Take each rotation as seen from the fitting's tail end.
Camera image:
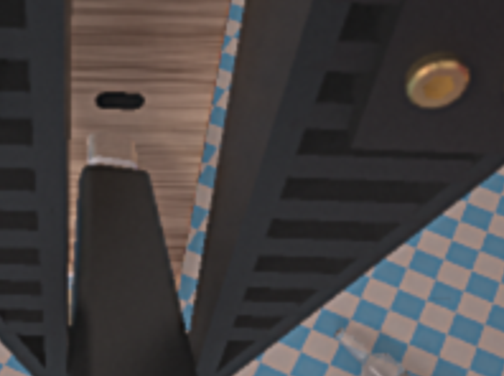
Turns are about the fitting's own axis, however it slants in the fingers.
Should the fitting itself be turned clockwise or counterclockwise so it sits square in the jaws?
counterclockwise

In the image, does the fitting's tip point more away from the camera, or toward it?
away
